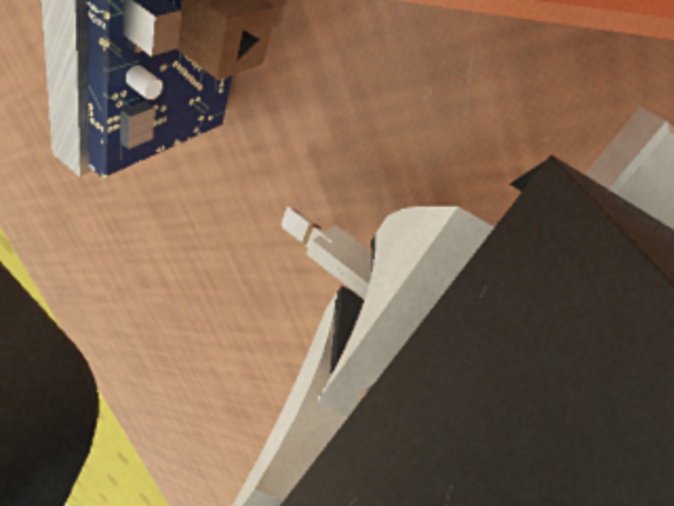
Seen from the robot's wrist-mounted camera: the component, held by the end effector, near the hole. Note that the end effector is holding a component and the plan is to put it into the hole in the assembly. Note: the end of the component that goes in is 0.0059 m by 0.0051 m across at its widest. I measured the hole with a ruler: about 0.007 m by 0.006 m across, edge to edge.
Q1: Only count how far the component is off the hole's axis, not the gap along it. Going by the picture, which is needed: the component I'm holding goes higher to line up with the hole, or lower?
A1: higher
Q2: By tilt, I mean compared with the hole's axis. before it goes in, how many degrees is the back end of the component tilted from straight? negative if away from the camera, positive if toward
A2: +3°
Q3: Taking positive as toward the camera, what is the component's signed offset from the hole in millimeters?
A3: -21 mm
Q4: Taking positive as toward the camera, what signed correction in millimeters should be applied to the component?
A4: +21 mm
